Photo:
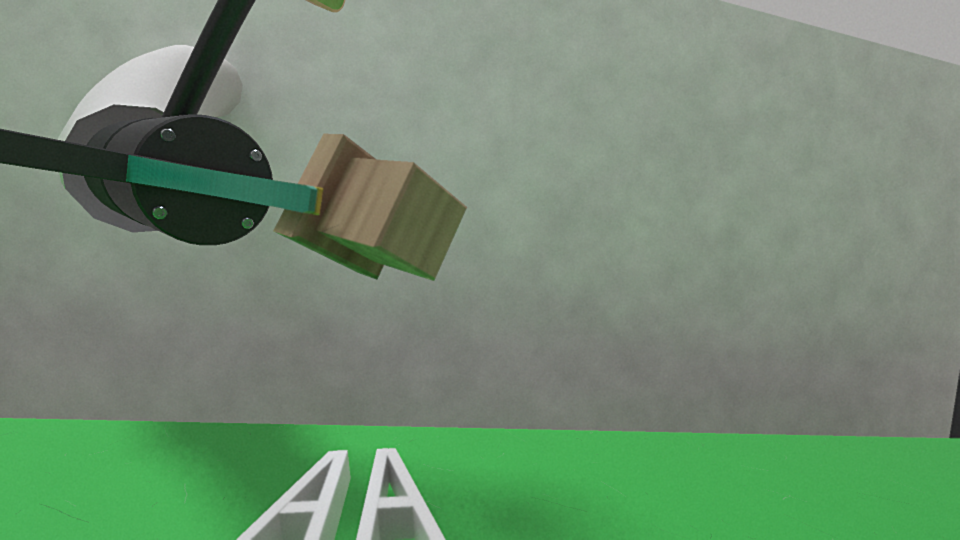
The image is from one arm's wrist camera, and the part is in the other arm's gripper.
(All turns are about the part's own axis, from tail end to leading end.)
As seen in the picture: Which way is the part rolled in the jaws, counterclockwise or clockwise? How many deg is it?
20° clockwise
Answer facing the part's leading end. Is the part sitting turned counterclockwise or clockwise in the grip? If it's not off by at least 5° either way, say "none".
Clockwise
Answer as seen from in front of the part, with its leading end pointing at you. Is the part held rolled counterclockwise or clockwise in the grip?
Clockwise
